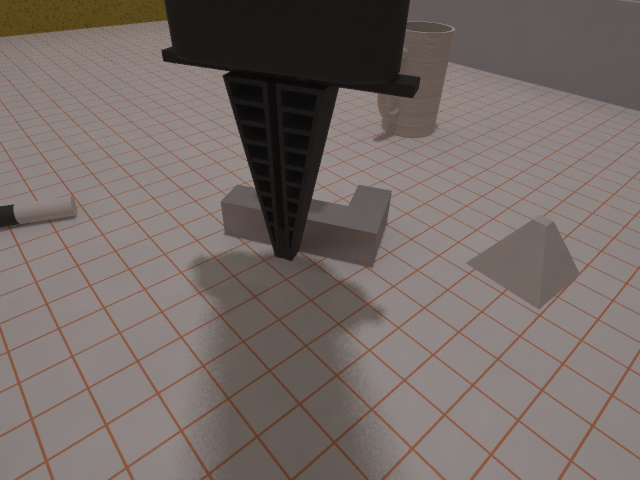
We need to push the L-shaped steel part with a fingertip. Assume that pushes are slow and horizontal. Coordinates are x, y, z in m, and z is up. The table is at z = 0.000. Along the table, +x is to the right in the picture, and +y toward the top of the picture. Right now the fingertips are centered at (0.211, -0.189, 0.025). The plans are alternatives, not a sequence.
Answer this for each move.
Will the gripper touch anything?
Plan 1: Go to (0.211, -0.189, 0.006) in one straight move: No
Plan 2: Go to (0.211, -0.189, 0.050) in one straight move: No
